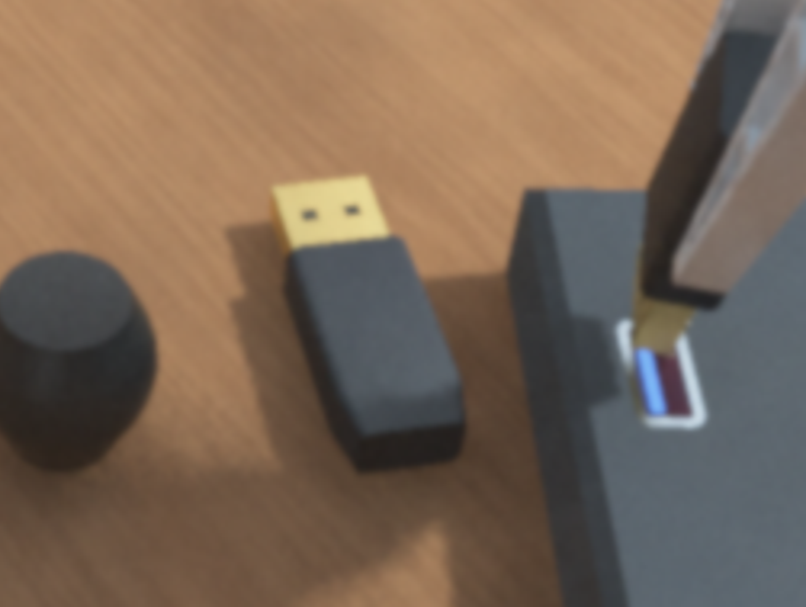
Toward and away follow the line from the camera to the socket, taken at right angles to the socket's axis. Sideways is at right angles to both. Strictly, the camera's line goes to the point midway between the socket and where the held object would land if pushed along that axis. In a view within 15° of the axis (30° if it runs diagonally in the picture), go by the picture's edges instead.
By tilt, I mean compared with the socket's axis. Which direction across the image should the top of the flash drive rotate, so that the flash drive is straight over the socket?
Left

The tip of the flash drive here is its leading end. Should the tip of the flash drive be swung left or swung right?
It should be swung right.

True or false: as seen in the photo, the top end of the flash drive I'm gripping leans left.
False

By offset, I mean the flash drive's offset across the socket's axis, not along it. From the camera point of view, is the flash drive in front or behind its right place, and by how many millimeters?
Behind, 2.9 mm

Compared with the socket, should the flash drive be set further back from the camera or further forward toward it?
Further forward

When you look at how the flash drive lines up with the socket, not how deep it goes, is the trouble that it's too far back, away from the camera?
Yes

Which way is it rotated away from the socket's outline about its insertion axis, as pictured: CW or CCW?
CW

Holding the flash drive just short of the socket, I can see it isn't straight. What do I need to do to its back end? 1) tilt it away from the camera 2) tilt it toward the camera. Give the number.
1

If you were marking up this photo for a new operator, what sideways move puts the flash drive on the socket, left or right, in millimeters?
Right, 2.7 mm

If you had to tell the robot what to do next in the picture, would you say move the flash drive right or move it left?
I'd say move it right.

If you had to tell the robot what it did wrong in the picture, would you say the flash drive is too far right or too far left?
I'd say it's too far left.
